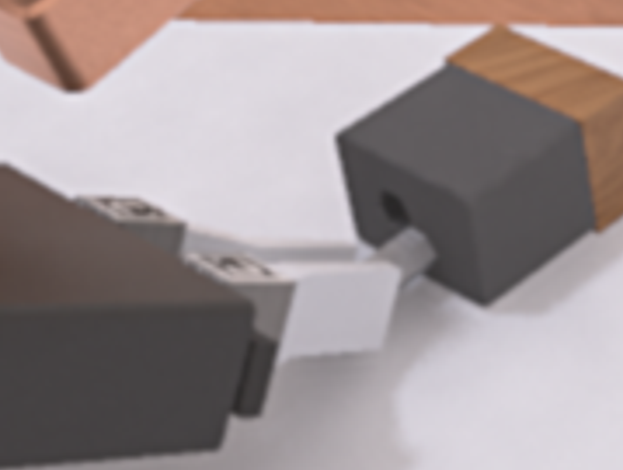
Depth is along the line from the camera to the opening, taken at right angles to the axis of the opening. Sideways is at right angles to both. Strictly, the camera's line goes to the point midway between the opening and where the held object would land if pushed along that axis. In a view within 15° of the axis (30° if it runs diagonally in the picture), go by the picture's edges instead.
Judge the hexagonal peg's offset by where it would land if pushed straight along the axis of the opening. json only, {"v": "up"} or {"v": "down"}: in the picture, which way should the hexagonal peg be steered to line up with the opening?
{"v": "up"}
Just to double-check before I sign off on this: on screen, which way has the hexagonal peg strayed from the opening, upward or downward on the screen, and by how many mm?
Downward, 10.0 mm
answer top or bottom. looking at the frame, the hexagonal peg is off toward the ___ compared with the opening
bottom
